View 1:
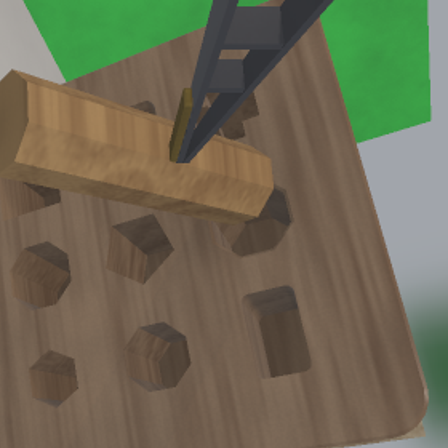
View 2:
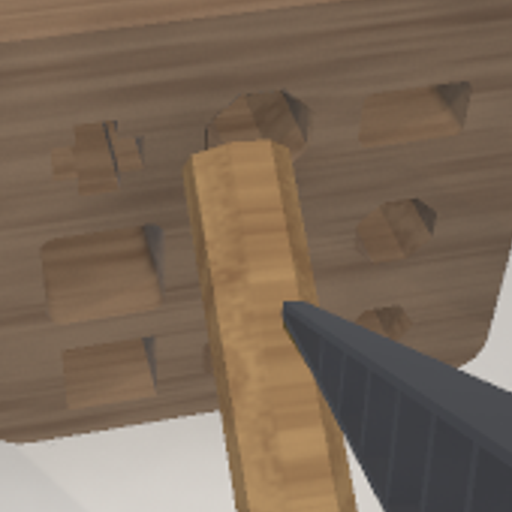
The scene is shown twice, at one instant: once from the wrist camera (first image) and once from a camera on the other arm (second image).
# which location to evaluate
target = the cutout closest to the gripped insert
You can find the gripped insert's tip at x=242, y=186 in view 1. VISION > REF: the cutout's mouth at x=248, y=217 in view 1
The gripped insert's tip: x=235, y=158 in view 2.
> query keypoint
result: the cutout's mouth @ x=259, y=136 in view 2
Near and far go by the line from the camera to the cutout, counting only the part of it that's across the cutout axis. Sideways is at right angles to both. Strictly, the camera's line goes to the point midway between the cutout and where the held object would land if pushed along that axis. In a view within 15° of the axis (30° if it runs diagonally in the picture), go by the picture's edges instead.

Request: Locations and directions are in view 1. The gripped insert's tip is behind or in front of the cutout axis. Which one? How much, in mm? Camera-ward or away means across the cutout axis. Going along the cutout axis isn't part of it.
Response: 6.9 mm behind
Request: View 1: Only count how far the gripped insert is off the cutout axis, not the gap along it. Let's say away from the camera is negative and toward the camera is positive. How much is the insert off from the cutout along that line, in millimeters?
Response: -6.9 mm
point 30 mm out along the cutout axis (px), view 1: x=230, y=179
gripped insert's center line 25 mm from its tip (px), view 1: x=178, y=169
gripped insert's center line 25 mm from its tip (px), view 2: x=255, y=274
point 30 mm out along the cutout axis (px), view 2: x=299, y=230
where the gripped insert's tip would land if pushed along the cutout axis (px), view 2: x=227, y=138
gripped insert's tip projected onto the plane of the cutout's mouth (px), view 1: x=245, y=194
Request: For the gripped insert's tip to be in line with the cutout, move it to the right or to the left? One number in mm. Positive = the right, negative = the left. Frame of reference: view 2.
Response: 6.5
